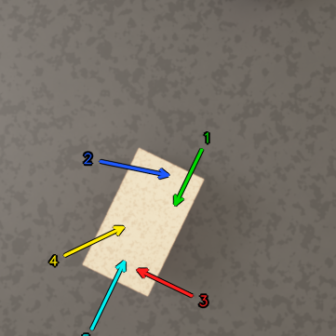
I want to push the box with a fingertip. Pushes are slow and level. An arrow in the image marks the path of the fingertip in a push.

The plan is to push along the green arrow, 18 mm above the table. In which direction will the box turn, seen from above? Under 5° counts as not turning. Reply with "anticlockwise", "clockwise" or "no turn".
clockwise
